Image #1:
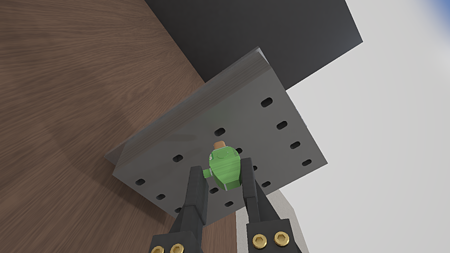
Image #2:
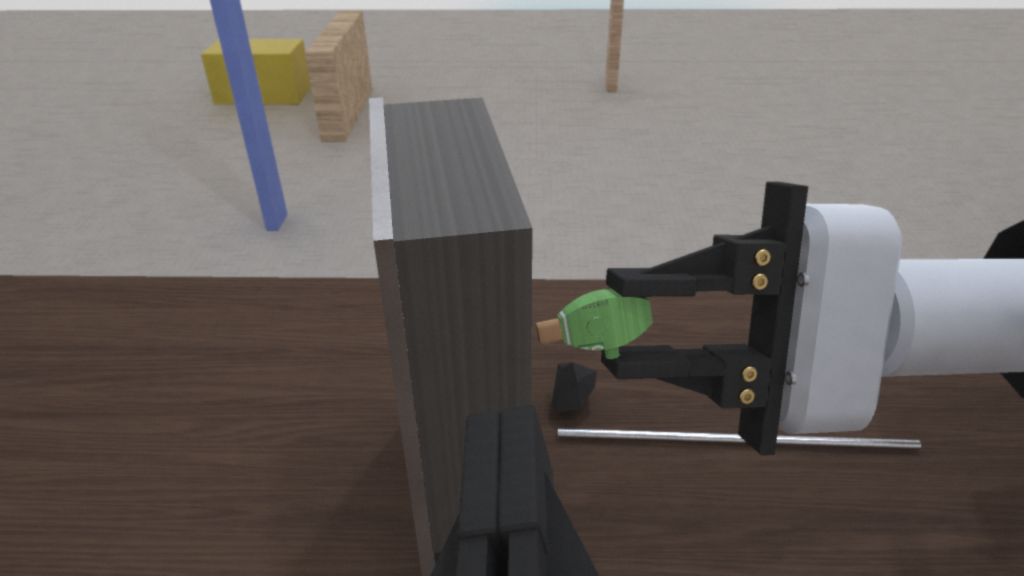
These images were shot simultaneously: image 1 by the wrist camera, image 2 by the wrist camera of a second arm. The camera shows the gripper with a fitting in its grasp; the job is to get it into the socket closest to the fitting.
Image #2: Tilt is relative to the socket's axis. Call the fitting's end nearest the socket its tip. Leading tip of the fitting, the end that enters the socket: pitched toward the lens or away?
Away
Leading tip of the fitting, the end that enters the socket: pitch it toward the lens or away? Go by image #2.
Toward the lens
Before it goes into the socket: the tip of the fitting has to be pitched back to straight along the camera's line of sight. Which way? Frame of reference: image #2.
Toward the lens
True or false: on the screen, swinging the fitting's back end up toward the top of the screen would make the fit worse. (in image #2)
True
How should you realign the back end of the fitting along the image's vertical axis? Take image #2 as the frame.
Tilt it down
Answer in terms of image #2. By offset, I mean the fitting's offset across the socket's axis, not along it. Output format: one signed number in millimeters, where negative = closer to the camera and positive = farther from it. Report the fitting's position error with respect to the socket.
5.3
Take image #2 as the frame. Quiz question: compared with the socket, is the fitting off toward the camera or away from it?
Away from it
